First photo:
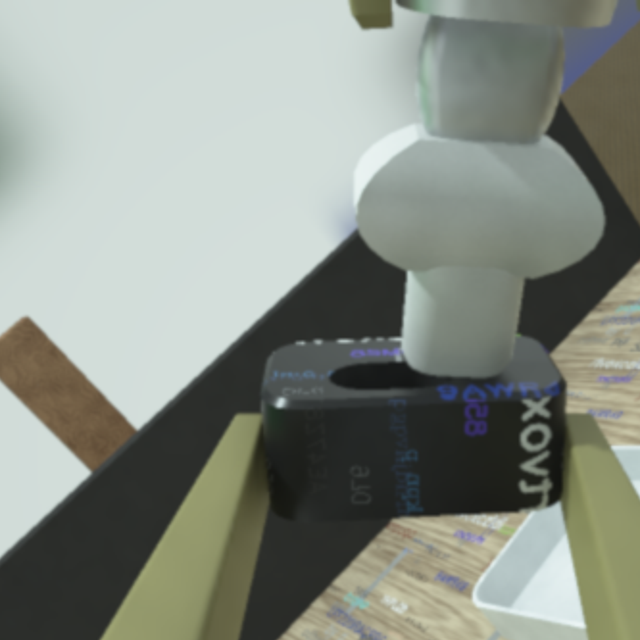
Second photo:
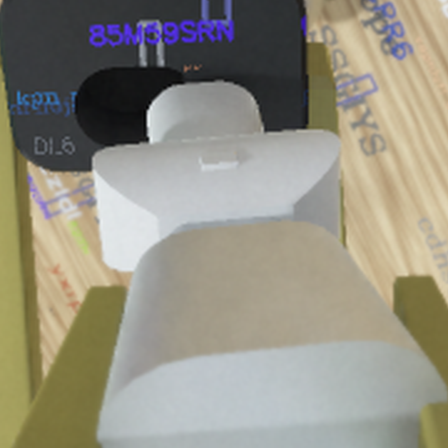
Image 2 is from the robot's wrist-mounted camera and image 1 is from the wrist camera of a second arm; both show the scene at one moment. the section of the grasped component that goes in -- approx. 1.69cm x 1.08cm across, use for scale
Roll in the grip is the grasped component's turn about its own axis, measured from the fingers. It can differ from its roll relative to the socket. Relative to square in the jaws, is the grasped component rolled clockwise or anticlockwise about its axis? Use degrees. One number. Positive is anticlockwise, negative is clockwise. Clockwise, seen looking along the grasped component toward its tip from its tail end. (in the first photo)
-1

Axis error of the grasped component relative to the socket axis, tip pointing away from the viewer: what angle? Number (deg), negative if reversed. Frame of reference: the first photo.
8

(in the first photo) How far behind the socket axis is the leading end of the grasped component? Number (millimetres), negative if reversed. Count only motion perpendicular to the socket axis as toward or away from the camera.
0.4

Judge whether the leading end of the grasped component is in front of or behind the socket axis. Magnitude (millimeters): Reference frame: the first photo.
0.4 mm behind

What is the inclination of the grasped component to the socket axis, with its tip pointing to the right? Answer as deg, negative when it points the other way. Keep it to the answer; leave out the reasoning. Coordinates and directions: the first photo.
-6

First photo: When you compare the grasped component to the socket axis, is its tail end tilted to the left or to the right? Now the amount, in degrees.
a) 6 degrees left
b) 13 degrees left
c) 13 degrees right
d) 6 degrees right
d

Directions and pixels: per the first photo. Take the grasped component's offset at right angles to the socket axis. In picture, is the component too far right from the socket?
Yes

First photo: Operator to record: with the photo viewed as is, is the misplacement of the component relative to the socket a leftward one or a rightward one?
Rightward
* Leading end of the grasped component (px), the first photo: (455, 362)
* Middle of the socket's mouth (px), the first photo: (391, 375)
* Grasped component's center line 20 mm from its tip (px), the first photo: (470, 234)
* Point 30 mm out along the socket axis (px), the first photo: (386, 171)
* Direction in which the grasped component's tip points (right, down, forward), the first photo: [-0.08, 0.85, 0.52]
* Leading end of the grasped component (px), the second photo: (201, 110)
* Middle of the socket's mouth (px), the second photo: (137, 107)
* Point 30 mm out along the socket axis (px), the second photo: (127, 189)
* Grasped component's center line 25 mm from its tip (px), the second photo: (219, 200)
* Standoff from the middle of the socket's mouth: 1.7 mm
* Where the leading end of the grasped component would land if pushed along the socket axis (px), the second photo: (201, 106)
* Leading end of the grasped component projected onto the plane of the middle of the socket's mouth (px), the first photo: (455, 373)

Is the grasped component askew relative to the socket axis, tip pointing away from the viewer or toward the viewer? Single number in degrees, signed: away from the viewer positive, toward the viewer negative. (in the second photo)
-8

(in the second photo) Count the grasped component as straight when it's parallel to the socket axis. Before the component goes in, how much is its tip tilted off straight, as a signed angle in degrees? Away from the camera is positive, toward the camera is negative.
-8°

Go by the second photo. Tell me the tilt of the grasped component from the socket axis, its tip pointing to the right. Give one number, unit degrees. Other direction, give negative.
-6
